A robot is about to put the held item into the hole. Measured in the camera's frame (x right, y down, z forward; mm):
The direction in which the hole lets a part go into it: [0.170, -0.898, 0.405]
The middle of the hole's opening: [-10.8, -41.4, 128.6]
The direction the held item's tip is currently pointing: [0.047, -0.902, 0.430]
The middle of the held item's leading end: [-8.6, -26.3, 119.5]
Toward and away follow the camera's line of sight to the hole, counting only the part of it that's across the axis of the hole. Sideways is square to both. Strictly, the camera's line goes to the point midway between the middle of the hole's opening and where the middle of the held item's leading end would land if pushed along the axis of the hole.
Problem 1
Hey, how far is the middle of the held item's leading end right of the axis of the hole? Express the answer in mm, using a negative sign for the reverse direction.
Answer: 4.6

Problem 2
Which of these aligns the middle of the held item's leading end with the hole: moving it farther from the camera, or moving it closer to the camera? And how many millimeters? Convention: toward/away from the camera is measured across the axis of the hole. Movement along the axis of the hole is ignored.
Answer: Farther, 3.3 mm

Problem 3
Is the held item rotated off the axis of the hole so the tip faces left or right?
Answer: Left

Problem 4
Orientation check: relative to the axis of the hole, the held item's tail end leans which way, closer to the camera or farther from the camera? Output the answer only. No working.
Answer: Closer
